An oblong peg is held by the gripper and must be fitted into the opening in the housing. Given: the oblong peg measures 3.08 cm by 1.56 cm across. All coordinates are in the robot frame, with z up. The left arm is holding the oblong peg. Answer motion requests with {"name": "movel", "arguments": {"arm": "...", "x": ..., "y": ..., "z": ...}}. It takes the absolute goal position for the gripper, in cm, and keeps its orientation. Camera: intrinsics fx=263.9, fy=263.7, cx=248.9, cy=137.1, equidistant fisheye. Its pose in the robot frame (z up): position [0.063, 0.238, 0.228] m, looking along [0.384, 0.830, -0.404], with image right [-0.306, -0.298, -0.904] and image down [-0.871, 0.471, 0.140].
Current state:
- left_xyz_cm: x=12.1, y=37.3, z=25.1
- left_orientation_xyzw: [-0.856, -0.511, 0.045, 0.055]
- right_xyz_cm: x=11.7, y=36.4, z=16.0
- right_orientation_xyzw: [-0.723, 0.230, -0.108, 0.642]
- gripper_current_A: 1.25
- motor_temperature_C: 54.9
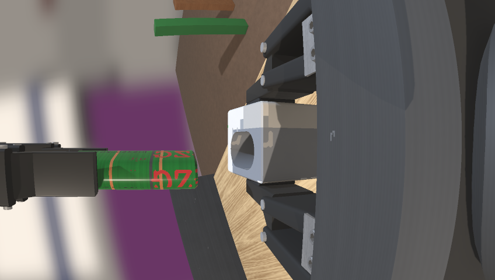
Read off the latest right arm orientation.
[-0.723, 0.230, -0.108, 0.642]
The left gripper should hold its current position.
{"name": "movel", "arguments": {"arm": "left", "x": 12.1, "y": 37.3, "z": 25.1}}
